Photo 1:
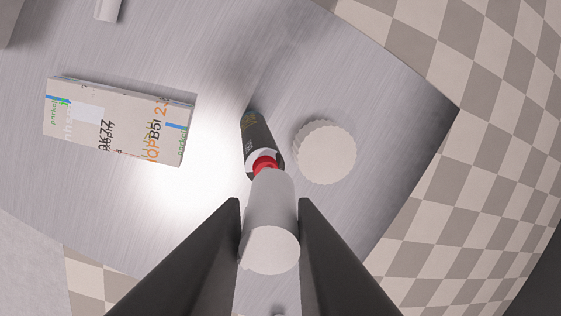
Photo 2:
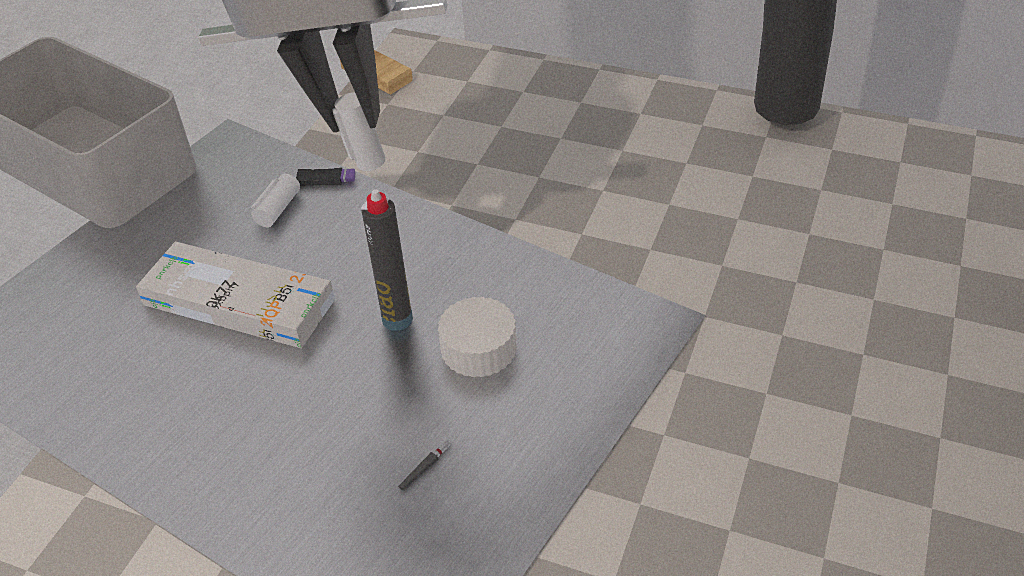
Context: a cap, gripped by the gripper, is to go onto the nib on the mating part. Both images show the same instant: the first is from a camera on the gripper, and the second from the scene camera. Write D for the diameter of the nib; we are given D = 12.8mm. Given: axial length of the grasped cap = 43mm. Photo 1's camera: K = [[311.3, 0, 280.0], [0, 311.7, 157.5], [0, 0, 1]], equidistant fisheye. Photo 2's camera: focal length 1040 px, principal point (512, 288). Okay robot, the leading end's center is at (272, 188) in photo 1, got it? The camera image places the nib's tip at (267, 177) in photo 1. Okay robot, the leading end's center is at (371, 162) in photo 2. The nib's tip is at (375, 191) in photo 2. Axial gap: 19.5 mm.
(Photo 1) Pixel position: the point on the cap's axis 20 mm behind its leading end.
(271, 212)
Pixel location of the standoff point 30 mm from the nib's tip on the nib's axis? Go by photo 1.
(276, 207)
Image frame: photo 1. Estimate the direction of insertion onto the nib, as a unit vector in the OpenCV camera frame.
[-0.15, -0.33, 0.93]
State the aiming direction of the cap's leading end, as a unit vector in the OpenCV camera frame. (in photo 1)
[0.00, -0.33, 0.94]
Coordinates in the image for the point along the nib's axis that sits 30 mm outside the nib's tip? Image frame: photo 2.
(368, 151)
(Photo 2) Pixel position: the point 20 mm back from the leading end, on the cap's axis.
(361, 134)
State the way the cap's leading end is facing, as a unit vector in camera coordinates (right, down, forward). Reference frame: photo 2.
[0.19, 0.70, 0.69]
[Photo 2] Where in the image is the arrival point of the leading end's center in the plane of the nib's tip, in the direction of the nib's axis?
(375, 187)
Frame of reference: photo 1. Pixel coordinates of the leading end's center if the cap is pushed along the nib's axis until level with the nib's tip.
(267, 170)
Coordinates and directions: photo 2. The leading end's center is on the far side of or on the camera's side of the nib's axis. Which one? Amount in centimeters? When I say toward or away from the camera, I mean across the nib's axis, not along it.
0.32 cm to the far side
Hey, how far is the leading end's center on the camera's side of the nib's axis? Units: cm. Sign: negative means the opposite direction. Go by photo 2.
-0.32
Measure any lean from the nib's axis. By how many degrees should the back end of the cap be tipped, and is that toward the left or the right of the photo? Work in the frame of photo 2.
8.1°, toward the right.
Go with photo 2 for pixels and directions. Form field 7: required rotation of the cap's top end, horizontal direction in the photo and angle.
Right, 8.1°
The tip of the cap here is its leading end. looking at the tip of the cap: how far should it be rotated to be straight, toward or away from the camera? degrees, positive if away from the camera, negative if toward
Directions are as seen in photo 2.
+2.5°
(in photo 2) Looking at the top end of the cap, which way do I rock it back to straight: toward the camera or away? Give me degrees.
Toward the camera, 2.5°
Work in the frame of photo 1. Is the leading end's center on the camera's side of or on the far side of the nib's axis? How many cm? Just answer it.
0.33 cm to the camera's side
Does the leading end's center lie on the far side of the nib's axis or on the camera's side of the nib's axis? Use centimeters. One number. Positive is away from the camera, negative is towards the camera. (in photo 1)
-0.33
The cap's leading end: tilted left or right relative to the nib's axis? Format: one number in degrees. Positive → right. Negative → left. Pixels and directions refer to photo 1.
8.2
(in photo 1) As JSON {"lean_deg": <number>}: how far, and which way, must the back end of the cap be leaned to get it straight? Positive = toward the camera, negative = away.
{"lean_deg": -2.3}
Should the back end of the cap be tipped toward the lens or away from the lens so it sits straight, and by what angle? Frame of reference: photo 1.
Away from the lens, 2.3°
